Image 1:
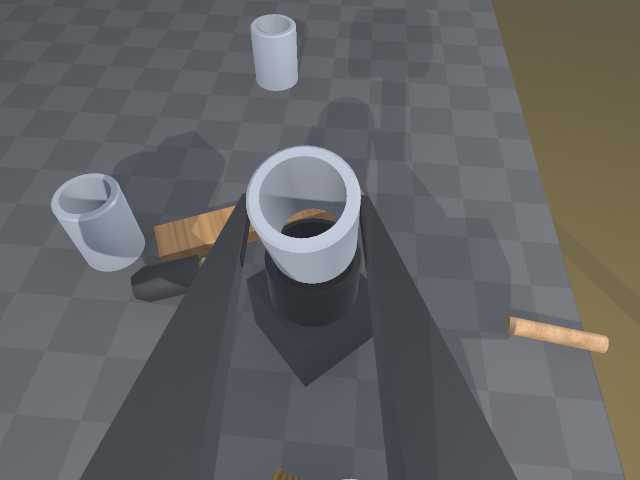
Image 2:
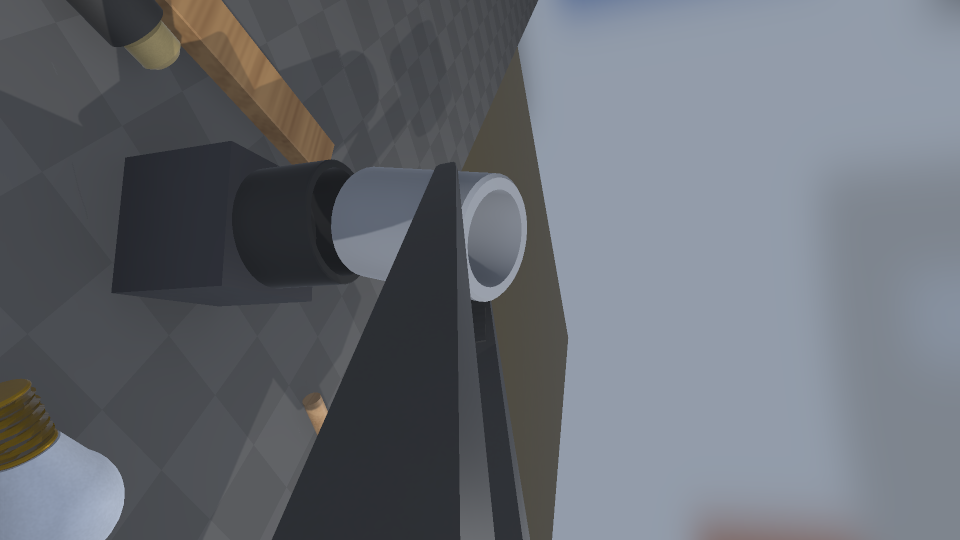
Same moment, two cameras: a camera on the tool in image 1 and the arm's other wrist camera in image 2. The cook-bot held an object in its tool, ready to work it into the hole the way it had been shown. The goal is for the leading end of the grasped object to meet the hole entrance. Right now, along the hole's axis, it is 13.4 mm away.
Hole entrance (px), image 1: (313, 254)
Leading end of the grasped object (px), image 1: (312, 240)
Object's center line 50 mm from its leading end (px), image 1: (302, 196)
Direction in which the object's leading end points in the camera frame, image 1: [0.05, 0.29, 0.96]
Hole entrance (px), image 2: (342, 222)
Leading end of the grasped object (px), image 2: (374, 222)
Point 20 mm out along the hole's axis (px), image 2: (393, 217)
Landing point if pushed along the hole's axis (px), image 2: (340, 225)
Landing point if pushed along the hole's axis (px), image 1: (313, 258)
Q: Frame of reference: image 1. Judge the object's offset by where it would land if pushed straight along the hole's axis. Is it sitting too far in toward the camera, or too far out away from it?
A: Too far in toward the camera
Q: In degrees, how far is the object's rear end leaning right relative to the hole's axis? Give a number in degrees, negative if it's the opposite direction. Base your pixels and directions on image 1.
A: -4
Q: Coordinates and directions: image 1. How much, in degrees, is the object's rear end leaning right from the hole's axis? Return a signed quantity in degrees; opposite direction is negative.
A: -4
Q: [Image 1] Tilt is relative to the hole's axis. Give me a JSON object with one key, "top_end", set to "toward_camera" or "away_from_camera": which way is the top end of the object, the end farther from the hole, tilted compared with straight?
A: {"top_end": "toward_camera"}
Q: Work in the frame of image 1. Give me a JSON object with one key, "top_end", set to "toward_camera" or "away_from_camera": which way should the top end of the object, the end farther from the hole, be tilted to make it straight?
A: {"top_end": "away_from_camera"}
